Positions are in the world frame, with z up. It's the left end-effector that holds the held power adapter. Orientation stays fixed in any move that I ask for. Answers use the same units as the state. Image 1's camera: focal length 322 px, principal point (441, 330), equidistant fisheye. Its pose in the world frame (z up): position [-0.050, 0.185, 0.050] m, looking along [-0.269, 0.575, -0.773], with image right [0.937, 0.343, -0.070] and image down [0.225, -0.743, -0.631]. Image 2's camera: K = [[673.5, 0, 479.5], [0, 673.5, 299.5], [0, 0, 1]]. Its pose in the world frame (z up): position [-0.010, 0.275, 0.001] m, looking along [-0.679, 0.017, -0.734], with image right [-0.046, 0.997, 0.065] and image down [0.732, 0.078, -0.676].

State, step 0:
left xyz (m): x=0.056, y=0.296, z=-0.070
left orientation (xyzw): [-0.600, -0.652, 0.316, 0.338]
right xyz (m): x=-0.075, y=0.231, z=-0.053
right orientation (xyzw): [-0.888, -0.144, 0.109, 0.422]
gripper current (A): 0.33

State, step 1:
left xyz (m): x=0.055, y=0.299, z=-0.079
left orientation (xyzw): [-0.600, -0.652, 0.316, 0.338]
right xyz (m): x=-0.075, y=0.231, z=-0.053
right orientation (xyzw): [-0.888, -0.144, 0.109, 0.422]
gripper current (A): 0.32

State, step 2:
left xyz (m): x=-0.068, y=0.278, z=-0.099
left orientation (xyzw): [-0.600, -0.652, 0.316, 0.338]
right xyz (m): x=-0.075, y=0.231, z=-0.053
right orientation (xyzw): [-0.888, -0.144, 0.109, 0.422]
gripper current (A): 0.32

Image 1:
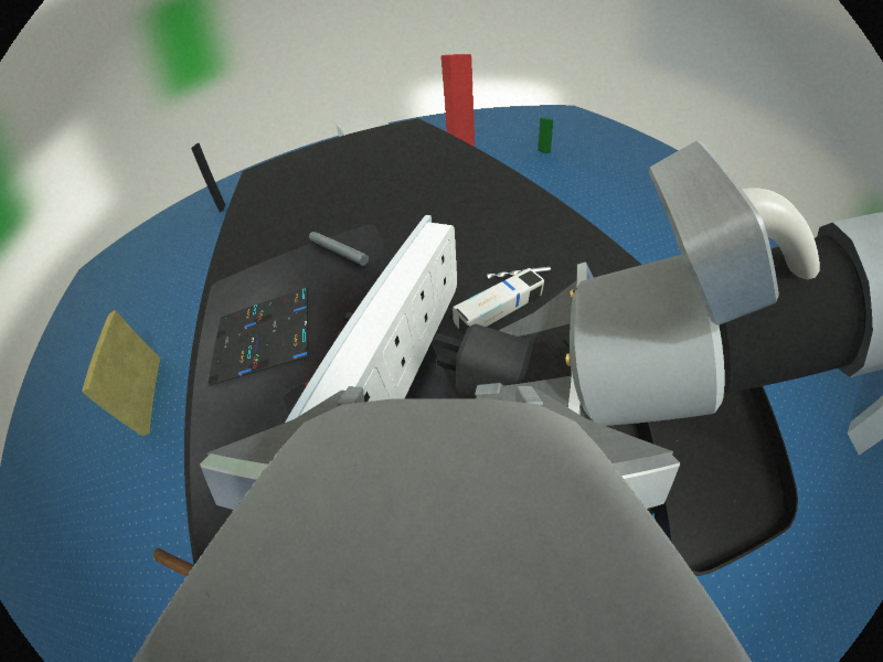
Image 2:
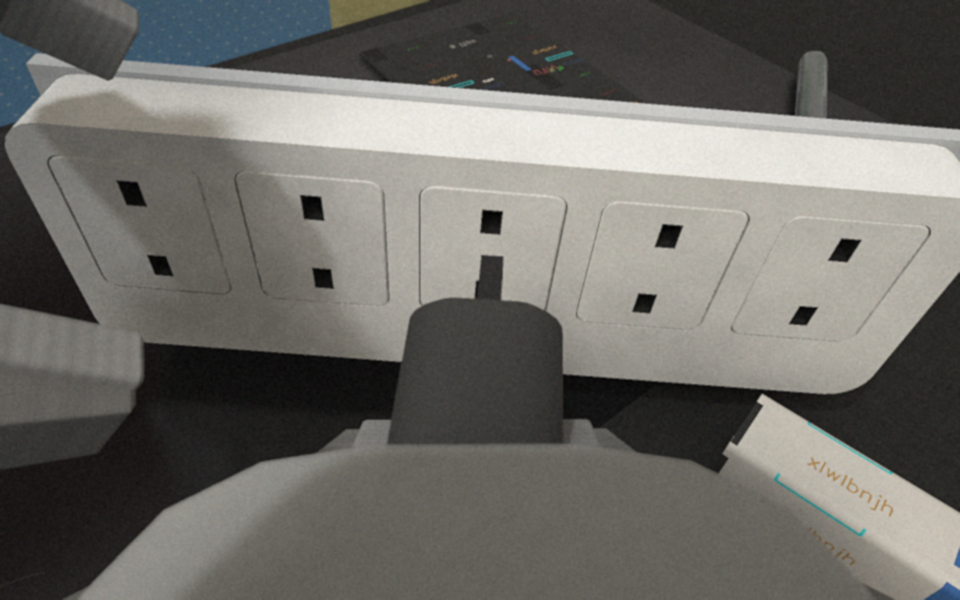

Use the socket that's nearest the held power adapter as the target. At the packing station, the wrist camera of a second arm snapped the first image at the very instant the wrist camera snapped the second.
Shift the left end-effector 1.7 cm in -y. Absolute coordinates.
x=-0.068, y=0.261, z=-0.099
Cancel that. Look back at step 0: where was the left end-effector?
x=0.056, y=0.296, z=-0.070
